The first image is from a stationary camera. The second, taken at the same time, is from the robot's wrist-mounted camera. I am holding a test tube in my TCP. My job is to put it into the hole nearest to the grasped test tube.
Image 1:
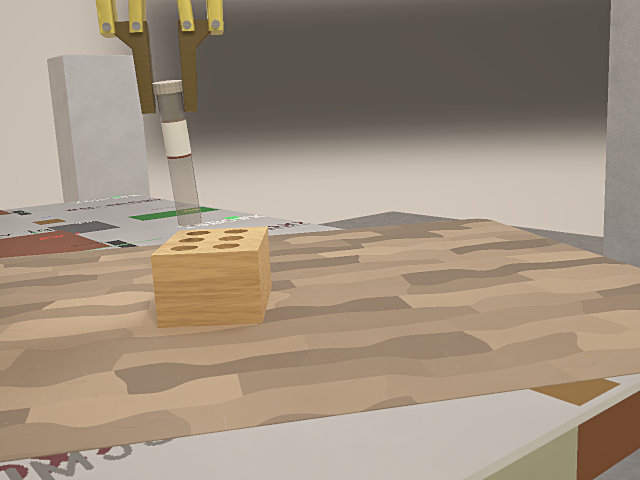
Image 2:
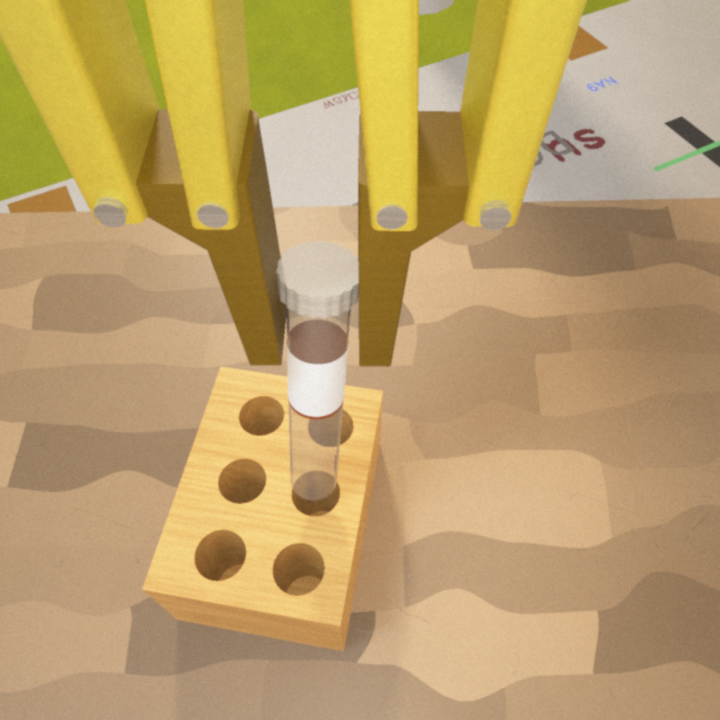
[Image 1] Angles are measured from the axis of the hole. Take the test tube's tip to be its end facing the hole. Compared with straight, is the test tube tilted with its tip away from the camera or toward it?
It's tilted with its tip away from the camera.
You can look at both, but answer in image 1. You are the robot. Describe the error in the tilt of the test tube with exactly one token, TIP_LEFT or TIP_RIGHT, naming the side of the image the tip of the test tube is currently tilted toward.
TIP_RIGHT
